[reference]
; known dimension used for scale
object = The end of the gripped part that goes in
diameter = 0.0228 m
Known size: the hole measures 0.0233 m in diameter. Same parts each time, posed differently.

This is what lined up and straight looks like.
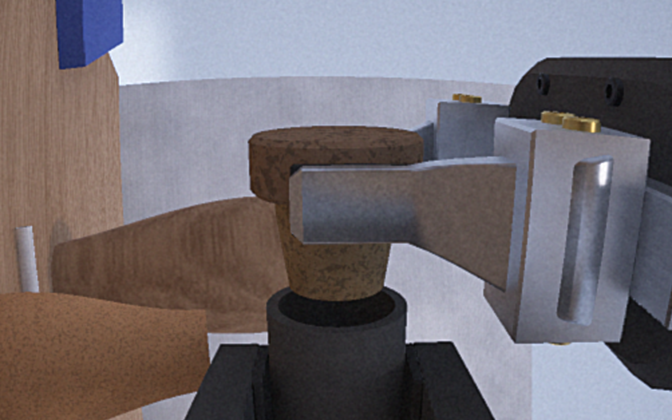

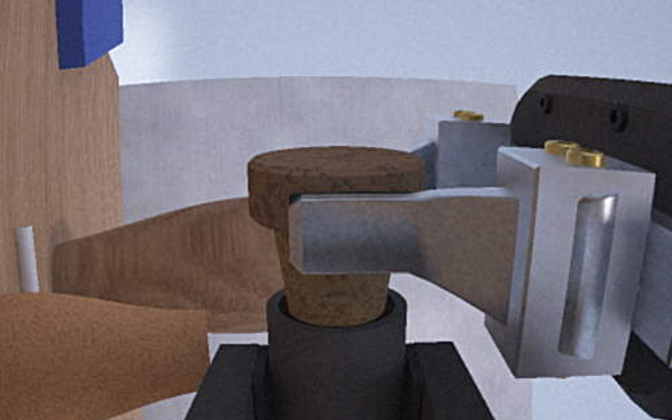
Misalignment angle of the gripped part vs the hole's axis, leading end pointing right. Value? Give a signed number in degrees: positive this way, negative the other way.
0
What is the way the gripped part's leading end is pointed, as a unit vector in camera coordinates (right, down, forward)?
[0.01, 0.92, 0.40]

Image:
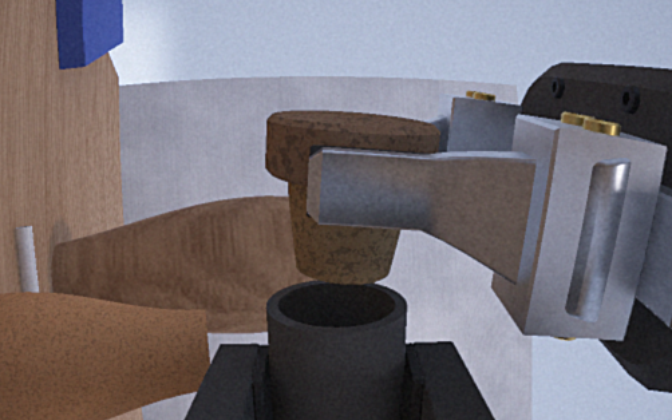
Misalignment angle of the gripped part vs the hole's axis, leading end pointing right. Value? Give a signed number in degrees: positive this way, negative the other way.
-4
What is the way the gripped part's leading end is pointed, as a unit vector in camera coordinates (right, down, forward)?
[-0.06, 0.91, 0.41]

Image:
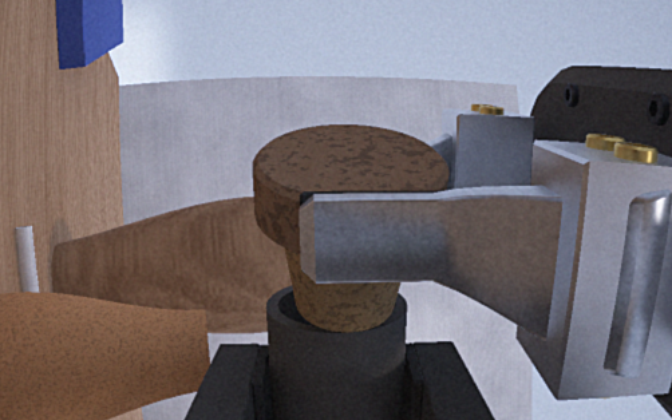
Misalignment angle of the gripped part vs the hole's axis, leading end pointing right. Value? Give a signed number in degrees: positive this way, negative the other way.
-2
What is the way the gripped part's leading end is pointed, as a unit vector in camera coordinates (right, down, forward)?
[-0.02, 0.77, 0.63]
